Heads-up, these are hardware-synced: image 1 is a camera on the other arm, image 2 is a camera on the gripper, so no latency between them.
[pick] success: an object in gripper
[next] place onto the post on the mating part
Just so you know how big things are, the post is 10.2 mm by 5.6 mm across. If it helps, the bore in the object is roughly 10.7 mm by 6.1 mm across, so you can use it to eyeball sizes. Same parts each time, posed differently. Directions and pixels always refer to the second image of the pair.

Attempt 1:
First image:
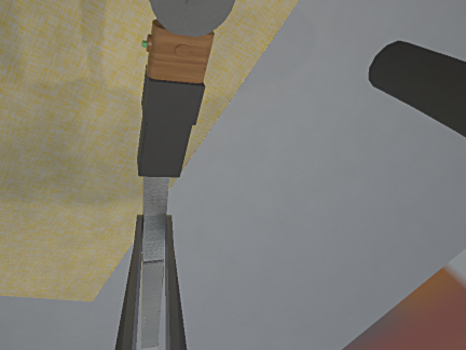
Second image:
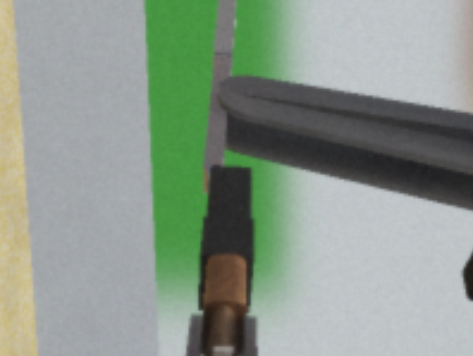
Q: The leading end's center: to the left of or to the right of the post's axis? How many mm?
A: right, 5.0 mm

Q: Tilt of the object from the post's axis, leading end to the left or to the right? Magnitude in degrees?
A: 0°

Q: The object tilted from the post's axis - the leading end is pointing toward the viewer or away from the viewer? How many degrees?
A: away, 6°

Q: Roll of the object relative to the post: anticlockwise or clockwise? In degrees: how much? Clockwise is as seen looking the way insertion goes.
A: 0°
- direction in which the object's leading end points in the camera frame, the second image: [-0.05, -0.53, 0.84]

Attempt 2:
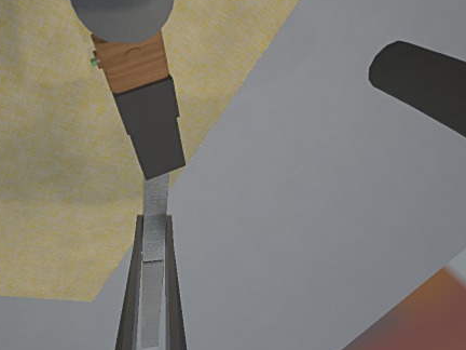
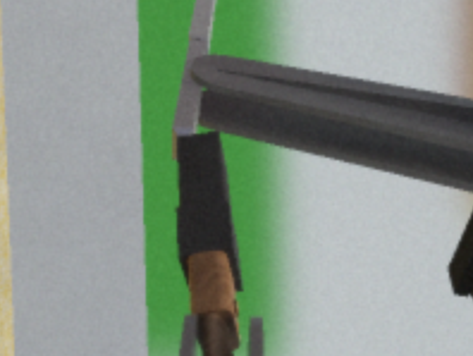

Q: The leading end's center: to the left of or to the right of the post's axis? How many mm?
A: right, 5.6 mm

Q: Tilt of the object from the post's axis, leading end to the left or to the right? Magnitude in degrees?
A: left, 8°

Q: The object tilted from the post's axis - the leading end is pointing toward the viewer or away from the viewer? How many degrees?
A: toward, 13°

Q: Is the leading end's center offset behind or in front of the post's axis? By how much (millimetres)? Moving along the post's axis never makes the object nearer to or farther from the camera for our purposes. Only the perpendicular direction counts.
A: in front, 1.9 mm

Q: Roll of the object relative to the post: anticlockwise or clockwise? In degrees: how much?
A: anticlockwise, 10°
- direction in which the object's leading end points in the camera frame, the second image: [-0.14, -0.72, 0.68]

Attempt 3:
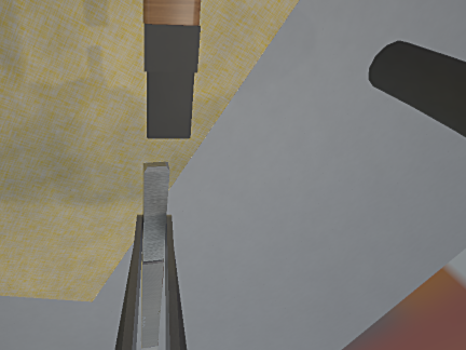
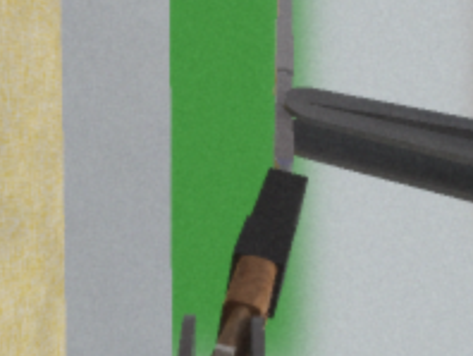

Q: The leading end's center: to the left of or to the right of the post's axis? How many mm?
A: right, 0.4 mm

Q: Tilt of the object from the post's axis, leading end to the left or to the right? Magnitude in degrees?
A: right, 10°

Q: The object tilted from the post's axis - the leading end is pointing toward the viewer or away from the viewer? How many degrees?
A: away, 1°

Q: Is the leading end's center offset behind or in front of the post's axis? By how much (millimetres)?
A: in front, 3.8 mm

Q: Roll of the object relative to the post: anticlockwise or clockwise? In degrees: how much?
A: clockwise, 5°
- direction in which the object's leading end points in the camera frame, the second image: [0.18, -0.51, 0.84]

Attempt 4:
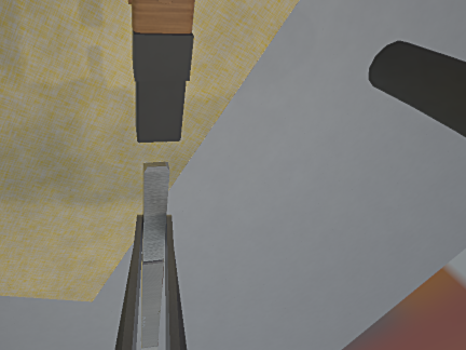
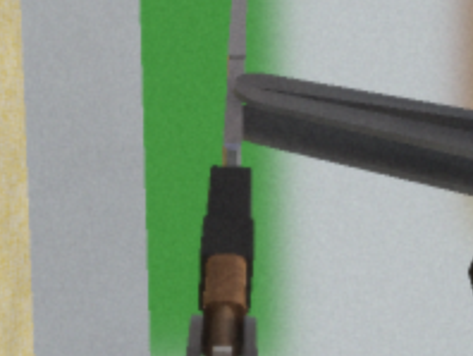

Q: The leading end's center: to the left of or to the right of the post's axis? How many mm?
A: 0.0 mm

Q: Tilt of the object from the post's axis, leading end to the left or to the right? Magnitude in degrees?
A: 0°

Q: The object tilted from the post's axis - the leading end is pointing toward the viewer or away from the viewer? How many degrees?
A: 0°

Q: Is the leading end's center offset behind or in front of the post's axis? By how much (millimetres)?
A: 0.0 mm

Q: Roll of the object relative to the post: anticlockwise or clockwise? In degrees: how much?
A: 0°
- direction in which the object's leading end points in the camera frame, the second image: [-0.05, -0.53, 0.84]
